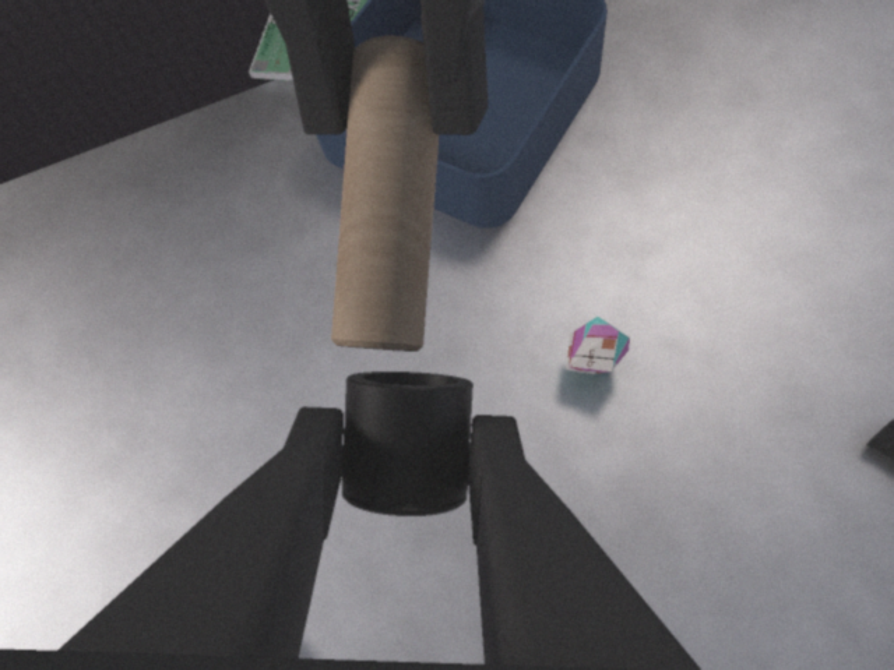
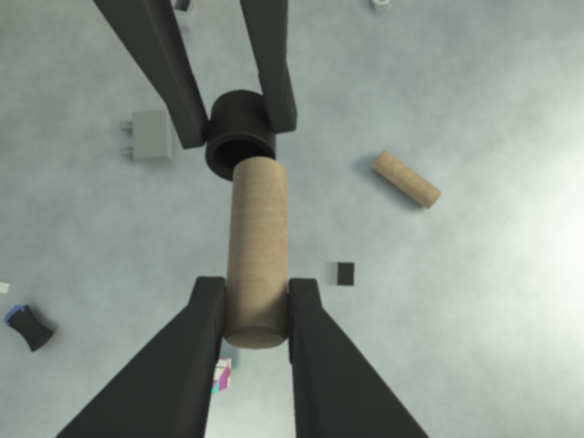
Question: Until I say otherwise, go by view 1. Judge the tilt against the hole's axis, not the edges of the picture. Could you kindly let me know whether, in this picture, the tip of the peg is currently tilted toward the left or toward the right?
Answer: The tip is tilted toward the left.
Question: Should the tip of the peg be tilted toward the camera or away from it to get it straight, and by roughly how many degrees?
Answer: Away from the camera, 6°
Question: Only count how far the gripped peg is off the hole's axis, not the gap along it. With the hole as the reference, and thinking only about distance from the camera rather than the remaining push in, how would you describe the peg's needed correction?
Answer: Closer to the camera
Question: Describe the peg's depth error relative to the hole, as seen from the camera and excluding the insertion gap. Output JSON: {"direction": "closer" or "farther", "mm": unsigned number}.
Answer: {"direction": "farther", "mm": 2.3}
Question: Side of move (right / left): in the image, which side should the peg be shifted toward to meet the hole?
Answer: Right
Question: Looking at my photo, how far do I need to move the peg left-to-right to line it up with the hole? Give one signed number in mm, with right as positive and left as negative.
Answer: +7.3 mm
